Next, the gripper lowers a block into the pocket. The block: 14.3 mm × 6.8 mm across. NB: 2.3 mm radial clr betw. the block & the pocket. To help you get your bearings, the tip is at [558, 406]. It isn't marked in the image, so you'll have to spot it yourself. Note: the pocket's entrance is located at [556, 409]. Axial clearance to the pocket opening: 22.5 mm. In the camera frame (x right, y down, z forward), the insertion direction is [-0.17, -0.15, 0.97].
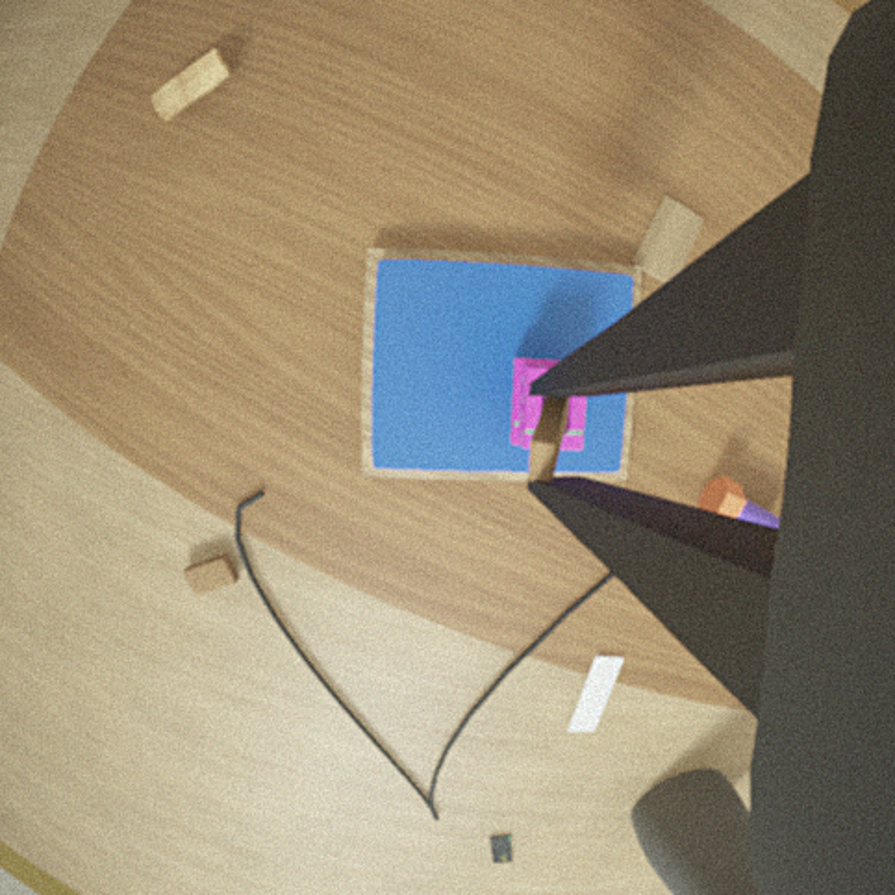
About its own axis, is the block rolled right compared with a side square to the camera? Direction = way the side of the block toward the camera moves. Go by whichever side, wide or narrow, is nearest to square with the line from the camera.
No
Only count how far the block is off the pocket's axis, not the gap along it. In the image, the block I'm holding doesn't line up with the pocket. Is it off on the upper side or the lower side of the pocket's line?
upper
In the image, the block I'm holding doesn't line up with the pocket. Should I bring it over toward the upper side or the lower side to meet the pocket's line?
lower
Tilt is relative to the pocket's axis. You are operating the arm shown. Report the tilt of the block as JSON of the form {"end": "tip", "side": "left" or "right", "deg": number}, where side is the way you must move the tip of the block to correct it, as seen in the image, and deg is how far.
{"end": "tip", "side": "left", "deg": 19.4}
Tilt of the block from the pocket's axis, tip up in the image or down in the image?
Up
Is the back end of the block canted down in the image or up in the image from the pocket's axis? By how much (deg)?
Down, 24.5 degrees
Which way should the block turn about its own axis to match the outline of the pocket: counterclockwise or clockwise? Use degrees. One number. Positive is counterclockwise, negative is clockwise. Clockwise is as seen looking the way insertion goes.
0.0
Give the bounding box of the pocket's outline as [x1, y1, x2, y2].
[539, 382, 572, 435]
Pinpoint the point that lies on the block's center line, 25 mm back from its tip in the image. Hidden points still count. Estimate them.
[543, 455]
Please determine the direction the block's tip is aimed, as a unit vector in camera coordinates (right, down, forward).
[0.19, -0.55, 0.82]
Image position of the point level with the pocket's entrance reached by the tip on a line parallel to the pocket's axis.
[545, 397]
